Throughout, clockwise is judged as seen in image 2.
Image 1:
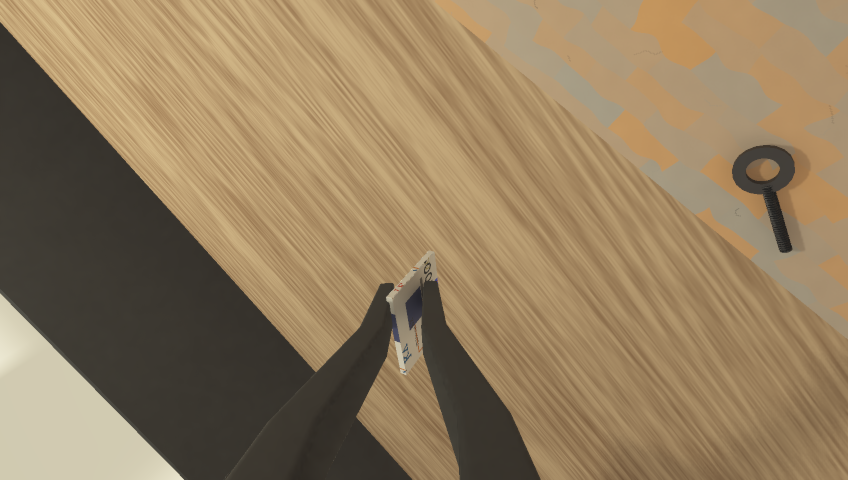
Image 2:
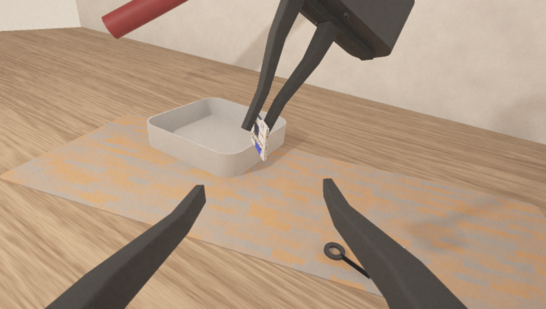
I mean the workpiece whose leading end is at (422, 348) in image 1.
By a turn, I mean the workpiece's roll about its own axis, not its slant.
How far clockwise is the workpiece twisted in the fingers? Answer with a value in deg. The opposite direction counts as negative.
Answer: -30
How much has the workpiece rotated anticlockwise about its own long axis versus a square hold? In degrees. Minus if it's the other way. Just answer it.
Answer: 30
